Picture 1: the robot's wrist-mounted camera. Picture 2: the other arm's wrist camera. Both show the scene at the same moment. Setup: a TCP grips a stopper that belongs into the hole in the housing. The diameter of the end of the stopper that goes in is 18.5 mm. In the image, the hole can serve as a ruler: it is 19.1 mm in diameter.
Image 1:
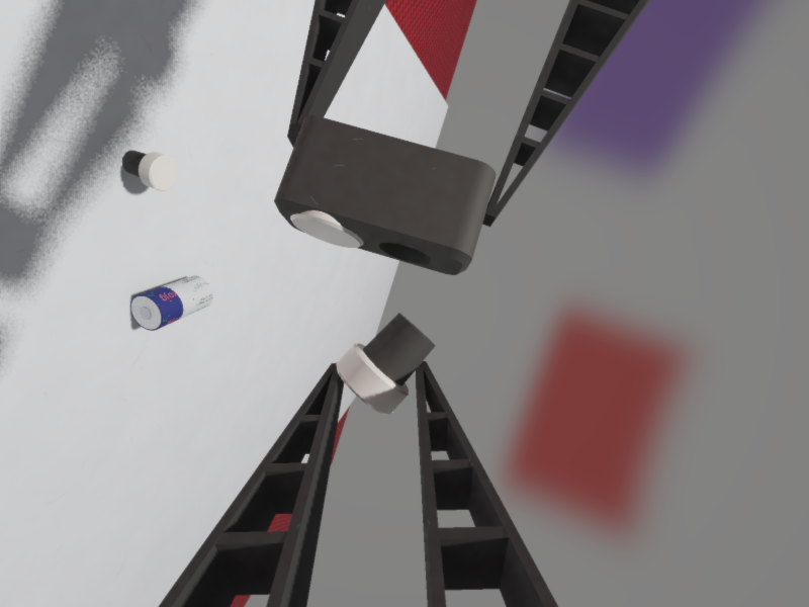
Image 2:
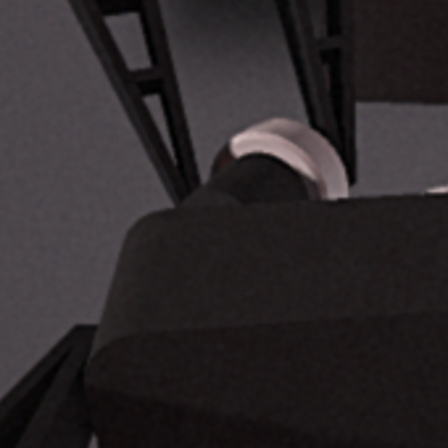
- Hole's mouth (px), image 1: (405, 254)
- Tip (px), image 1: (417, 329)
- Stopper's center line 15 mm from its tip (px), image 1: (388, 361)
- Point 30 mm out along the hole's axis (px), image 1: (379, 338)
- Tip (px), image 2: (218, 234)
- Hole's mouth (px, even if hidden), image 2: (275, 269)
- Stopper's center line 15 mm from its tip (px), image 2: (259, 203)
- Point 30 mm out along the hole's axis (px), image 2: (279, 178)
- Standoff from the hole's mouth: 2.3 cm
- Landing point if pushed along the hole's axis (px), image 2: (207, 310)
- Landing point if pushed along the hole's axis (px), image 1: (435, 267)

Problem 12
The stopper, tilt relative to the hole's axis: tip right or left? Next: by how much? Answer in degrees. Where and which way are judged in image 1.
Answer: 25° right

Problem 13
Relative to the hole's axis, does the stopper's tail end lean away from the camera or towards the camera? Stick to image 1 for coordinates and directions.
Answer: Away

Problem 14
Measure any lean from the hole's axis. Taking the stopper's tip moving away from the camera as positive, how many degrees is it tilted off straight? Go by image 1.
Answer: -8°

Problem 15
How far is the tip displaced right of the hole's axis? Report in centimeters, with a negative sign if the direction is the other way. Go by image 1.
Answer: 1.1

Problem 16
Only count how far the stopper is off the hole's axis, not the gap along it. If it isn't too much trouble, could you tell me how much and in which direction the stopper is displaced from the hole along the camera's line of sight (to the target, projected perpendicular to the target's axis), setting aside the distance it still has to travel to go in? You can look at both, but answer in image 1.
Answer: 6 mm away from the camera

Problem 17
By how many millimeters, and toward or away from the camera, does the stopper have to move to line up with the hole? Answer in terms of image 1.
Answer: 6 mm toward the camera.
